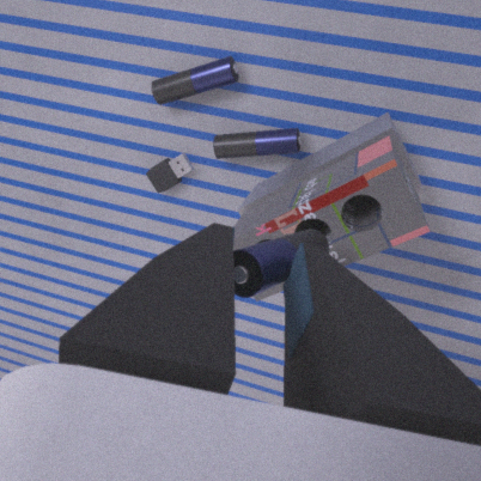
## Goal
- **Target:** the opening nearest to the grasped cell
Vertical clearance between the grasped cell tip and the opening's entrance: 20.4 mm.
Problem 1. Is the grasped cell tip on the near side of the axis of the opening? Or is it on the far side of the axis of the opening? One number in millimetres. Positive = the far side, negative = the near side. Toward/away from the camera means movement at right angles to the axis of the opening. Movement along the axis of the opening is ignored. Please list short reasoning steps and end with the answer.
Tip at [311, 247], opening at [312, 235]
Gap along the axis ≈ 20.4 mm
Pushed straight in, it lands at [316, 227]
Its miss has a component of 8.6 px to the near side
Scale that way ≈ 2.21 px/mm
Offset = 8.6 / 2.21 = 3.9 mm
Answer: -3.9

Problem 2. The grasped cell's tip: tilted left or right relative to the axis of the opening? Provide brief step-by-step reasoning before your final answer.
Tip at [311, 247]
50 mm back along its center line: [241, 274]
If it were straight, that would be at [292, 320]
The difference has a component of 61.3 px left
At about 3.53 px/mm, that's 61.3 / 3.53 = 17.4 mm
Its tail end leans asin(17.4 / 50) = 20° that way, so its tip points right
Answer: right

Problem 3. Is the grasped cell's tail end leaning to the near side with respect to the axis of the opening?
yes

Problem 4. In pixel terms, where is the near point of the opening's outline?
[317, 218]

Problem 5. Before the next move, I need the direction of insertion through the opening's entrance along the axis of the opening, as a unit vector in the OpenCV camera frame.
[0.28, -0.44, 0.85]

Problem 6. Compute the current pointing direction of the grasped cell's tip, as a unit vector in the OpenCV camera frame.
[0.57, -0.18, 0.80]

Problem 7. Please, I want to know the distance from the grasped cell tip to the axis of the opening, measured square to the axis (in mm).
4.0 mm
